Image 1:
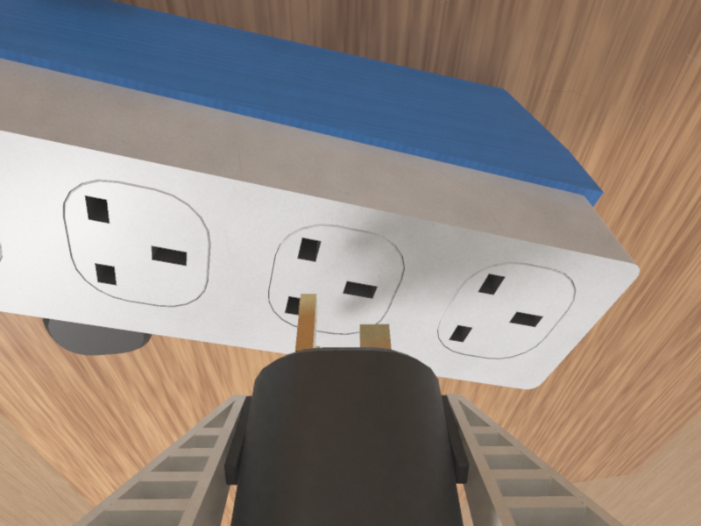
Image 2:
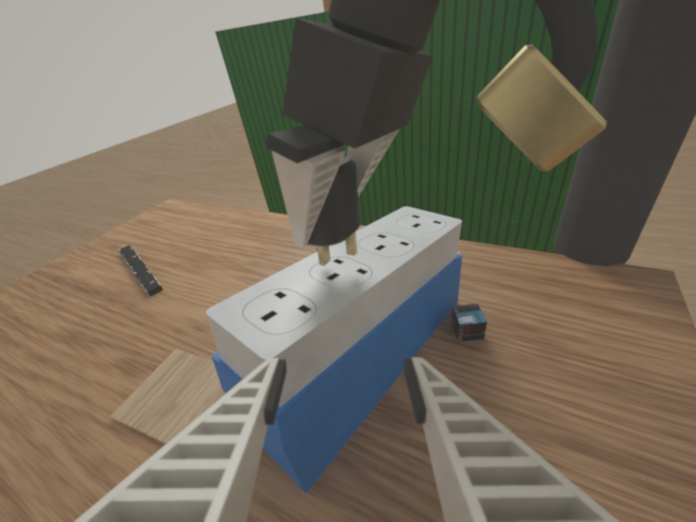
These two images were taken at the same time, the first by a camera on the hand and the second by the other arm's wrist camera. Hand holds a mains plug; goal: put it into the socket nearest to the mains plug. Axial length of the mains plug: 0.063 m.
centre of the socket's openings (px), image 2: (340, 271)
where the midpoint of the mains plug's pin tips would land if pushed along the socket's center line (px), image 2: (331, 272)
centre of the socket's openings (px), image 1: (334, 285)
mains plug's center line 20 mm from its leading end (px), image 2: (327, 230)
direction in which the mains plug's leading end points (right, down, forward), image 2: [0.08, 0.88, 0.47]
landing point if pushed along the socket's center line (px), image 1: (346, 297)
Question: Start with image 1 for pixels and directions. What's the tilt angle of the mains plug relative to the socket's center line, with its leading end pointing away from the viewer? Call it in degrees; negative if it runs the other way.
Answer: -3
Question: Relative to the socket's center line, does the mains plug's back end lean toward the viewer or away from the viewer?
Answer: away
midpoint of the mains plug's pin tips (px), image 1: (346, 327)
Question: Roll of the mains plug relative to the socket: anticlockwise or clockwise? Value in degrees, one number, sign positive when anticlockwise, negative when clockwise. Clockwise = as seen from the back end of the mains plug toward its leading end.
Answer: 14
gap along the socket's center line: 11 mm
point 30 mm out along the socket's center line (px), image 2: (338, 232)
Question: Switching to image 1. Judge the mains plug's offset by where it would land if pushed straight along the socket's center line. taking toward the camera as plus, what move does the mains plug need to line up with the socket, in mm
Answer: +5 mm
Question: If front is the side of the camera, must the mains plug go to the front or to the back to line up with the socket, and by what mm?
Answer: To the front, 5 mm.
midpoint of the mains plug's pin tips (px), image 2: (330, 258)
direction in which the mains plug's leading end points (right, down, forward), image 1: [-0.01, -0.69, 0.72]
